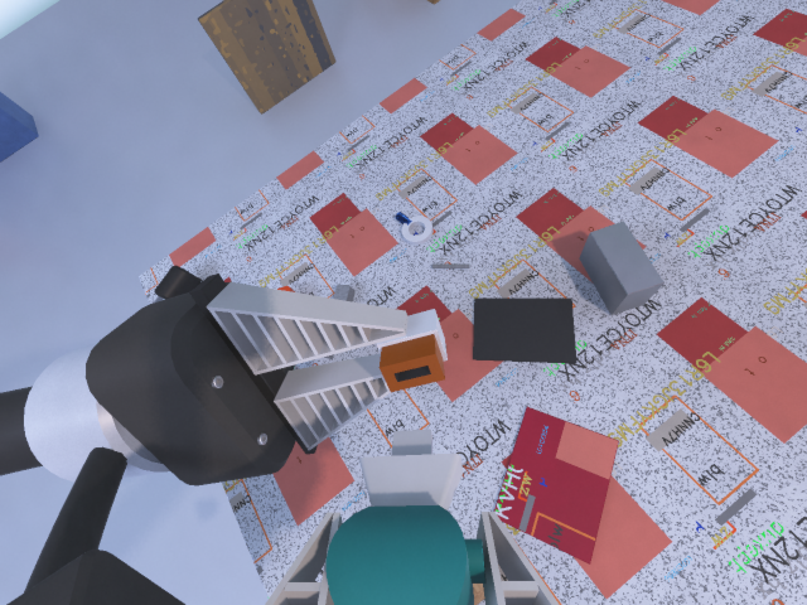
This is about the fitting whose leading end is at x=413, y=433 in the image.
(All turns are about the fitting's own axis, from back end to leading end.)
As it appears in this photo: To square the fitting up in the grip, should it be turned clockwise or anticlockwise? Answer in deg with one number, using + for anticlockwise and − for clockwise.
-9.2
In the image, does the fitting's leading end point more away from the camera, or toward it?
away
